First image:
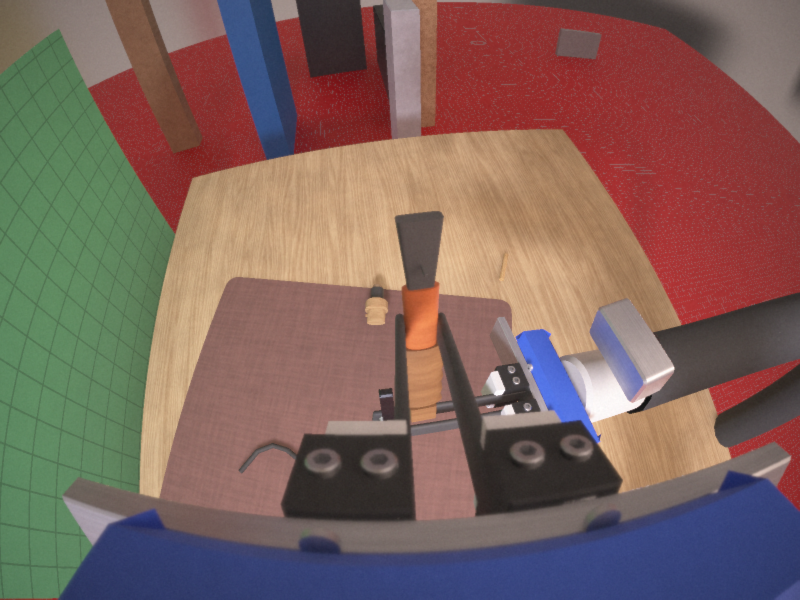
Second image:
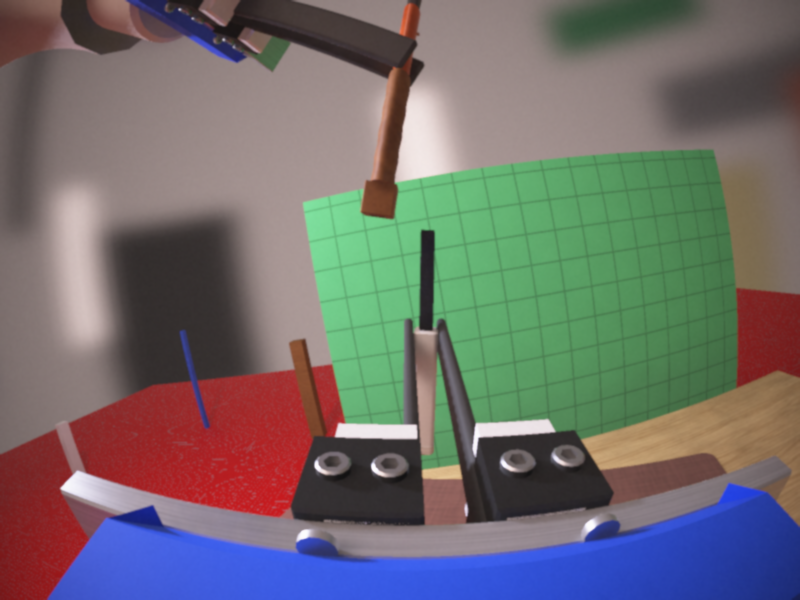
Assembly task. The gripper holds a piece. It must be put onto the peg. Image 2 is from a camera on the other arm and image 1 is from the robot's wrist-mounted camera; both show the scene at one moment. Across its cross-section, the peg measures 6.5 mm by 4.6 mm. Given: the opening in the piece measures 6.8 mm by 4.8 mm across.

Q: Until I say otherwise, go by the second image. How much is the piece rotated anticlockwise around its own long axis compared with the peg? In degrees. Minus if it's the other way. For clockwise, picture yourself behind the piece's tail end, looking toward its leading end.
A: 3
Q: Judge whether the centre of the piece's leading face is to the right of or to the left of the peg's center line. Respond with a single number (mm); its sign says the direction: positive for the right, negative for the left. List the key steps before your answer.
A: Leading end at (377, 216), peg at (427, 230)
Gap along the axis ≈ 3.1 mm
Pushed straight on, it lands at (377, 227)
Its miss has a component of 50.4 px to the left
Scale that way ≈ 3.27 px/mm
Offset = 50.4 / 3.27 = 15.4 mm
Final answer: -15.4
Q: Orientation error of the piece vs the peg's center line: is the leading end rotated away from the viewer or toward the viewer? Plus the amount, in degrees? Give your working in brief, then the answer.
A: Leading end at (377, 216)
50 mm back along its center line: (403, 61)
If it were straight, that would be at (380, 61)
The difference has a component of 0.7 px toward the viewer
At about 1.45 px/mm, that's 0.7 / 1.45 = 0.5 mm
Its tail end leans asin(0.5 / 50) = 1° that way, so its leading end points away from the viewer
Final answer: away, 1°
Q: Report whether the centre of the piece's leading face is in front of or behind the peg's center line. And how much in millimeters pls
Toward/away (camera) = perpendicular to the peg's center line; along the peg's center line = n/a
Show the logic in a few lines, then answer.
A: The second image: leading end at (377, 216), peg at (427, 230)
The first image: leading end at (421, 412), peg at (385, 392)
Let g be the gap along the axis, d the offset away from the second image's camera, and s the offset to the right in the second image
s ≈ -15.4 mm
In the second image it looks 3.9 mm out along the axis: 1.0 g - 0.06 d = 3.9
In the first image it looks 14.6 mm across the axis (right is positive): -1.0 d - 0.09 s = 14.6
Solving: g = 3.1 mm, d = -13.2 mm
Final answer: in front, 13.2 mm
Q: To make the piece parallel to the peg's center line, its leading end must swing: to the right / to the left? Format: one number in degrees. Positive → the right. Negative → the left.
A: 8
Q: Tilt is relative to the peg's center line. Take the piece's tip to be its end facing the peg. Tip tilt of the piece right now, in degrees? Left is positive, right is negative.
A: +8°
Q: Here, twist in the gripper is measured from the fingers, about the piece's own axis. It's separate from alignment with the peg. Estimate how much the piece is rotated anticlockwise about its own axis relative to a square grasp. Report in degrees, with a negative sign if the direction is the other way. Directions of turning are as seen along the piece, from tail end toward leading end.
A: 9
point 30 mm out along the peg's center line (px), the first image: (381, 355)
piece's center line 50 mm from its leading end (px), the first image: (421, 330)
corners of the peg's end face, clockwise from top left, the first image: (378, 388), (391, 387), (392, 395), (379, 396)
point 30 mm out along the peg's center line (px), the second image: (428, 140)
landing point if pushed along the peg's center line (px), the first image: (421, 415)
